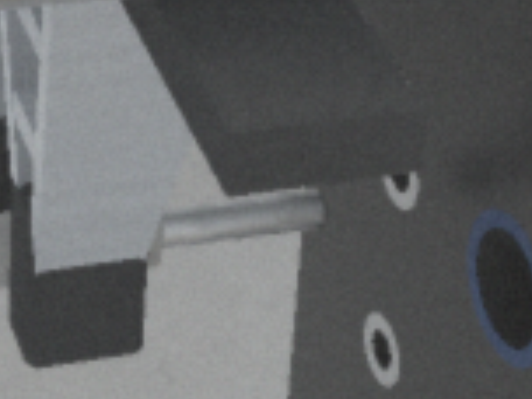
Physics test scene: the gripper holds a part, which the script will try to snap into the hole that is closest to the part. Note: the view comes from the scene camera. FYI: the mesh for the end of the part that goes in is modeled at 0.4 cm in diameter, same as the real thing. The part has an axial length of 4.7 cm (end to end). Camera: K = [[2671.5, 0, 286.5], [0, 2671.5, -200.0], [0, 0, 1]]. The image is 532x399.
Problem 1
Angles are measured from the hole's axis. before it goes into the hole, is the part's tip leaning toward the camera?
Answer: yes
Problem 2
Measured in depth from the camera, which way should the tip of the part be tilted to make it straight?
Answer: Away from the camera
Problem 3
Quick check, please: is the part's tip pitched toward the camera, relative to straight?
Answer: Yes
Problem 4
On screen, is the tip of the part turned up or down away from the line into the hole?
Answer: down
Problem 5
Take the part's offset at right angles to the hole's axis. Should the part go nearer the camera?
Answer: Yes
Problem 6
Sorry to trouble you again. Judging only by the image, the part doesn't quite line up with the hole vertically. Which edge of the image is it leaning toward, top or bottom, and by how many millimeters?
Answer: Bottom, 2.0 mm
